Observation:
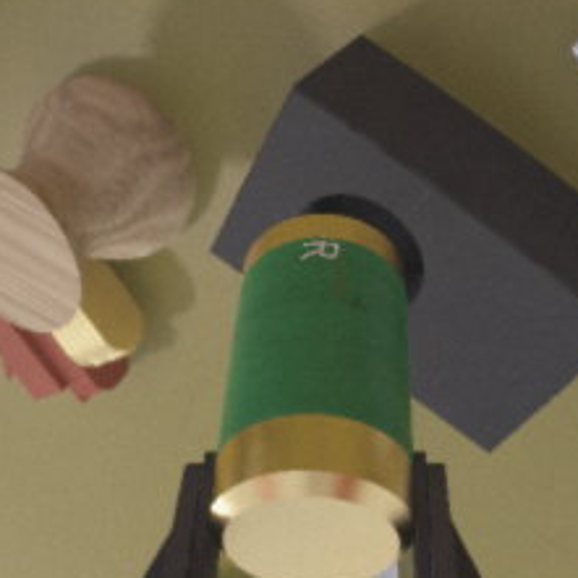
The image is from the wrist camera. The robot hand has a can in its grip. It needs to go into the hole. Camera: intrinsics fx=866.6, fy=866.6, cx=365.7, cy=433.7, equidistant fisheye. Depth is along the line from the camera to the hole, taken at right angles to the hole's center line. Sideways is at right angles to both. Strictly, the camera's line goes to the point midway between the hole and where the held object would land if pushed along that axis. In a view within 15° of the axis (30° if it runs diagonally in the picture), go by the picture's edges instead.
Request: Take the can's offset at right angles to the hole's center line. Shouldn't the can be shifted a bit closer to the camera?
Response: No

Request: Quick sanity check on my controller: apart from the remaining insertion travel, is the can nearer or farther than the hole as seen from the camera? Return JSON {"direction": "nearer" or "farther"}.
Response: {"direction": "nearer"}

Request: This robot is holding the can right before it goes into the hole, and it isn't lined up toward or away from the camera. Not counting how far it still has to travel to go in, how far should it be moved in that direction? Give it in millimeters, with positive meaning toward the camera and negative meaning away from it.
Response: -15.6 mm

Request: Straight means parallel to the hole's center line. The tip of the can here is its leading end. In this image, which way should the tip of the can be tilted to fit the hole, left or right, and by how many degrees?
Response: Right, 22.6 degrees
